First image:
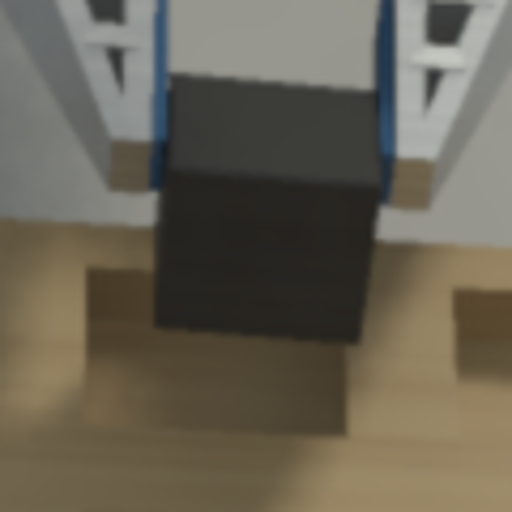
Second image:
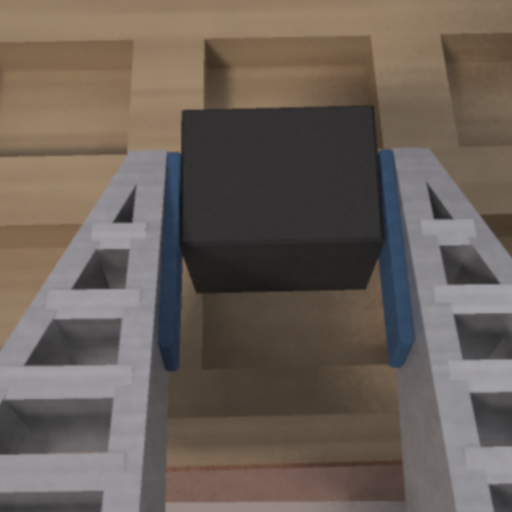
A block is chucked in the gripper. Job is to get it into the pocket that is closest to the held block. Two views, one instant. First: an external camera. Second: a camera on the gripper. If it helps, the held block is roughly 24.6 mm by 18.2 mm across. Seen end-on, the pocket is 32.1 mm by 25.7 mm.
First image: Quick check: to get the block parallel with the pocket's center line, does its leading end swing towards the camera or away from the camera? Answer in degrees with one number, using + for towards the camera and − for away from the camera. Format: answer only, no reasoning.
-8
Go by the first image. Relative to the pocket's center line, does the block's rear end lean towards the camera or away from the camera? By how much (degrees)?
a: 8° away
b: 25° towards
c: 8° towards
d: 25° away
a
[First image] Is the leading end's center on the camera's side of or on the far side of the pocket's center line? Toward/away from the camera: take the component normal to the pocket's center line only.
camera's side
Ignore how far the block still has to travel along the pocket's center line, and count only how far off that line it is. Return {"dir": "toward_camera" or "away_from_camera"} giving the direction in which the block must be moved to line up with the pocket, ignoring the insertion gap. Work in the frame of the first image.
{"dir": "away_from_camera"}
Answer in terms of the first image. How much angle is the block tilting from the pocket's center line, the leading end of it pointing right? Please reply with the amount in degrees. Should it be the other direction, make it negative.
-1
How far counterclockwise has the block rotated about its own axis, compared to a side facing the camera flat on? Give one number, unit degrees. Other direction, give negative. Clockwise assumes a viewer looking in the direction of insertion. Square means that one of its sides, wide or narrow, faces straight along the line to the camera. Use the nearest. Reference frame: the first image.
5
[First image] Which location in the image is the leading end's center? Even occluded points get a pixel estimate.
(255, 290)
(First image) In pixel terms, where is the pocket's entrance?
(216, 351)
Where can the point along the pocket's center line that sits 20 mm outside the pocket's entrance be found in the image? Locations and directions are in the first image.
(226, 236)
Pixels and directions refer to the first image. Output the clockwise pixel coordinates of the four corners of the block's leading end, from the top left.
(157, 235), (352, 252), (356, 345), (156, 329)
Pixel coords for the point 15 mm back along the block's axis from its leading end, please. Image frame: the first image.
(268, 189)
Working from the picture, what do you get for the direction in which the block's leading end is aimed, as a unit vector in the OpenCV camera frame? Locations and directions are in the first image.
[-0.15, 0.63, 0.76]
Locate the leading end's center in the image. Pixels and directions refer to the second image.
(279, 232)
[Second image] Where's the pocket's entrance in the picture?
(301, 289)
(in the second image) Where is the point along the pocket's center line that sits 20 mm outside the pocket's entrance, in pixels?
(307, 235)
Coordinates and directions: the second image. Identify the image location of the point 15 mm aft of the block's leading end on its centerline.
(279, 197)
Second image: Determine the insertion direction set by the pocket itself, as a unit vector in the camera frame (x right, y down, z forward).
[-0.01, 0.49, 0.87]
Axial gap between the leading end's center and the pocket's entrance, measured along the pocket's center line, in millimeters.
14.6 mm
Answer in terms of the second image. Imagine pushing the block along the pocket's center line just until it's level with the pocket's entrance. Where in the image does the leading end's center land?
(277, 271)
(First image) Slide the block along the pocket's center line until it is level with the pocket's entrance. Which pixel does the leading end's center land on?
(247, 373)
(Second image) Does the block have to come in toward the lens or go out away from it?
in
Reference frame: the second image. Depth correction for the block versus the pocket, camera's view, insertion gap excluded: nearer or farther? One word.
nearer
